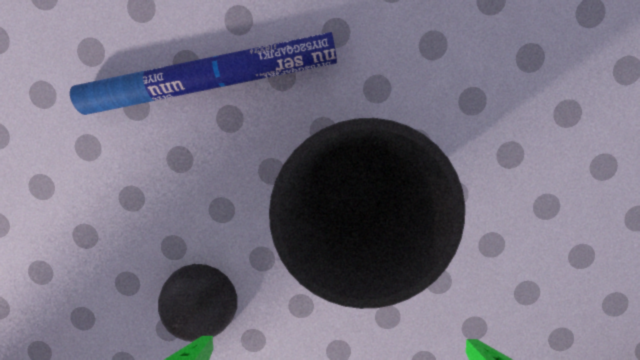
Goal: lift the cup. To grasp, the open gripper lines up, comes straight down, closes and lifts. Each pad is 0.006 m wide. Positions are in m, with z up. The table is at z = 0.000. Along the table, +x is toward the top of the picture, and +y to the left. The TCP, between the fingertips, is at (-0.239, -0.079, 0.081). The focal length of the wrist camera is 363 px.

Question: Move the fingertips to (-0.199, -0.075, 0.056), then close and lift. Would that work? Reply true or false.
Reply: true

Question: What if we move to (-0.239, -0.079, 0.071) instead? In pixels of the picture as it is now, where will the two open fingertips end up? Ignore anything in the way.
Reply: (220, 327) and (456, 330)

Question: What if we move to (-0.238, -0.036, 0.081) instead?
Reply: (100, 336) and (350, 339)

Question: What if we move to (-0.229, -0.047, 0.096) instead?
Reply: (104, 340) and (389, 343)

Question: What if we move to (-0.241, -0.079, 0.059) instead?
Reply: (228, 317) and (446, 319)

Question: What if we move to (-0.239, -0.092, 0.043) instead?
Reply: (265, 296) and (464, 298)

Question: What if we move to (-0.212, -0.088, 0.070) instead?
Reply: (240, 263) and (482, 265)

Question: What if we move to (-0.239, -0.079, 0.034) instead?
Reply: (241, 288) and (430, 289)
